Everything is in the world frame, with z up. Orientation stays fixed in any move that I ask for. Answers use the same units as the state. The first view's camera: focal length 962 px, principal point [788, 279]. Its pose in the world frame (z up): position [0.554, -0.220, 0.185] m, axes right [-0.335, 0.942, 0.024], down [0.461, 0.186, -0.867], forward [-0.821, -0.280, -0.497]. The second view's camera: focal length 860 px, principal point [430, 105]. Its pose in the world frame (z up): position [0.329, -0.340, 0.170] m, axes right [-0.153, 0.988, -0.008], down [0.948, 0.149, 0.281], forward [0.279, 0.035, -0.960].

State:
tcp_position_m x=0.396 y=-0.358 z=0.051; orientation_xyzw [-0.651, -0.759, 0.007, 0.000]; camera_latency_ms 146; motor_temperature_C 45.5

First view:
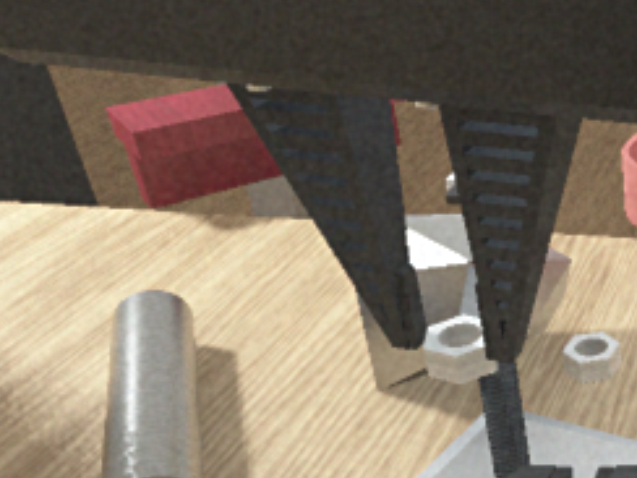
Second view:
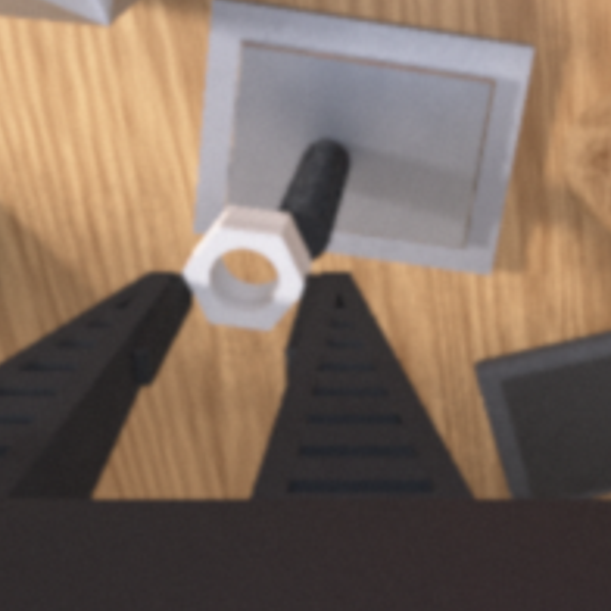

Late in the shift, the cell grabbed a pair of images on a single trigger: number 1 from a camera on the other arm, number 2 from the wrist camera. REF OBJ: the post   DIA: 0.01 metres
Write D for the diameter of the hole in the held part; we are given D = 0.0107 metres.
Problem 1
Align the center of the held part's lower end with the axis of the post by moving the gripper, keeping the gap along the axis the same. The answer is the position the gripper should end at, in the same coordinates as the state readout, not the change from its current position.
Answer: x=0.392 y=-0.351 z=0.051
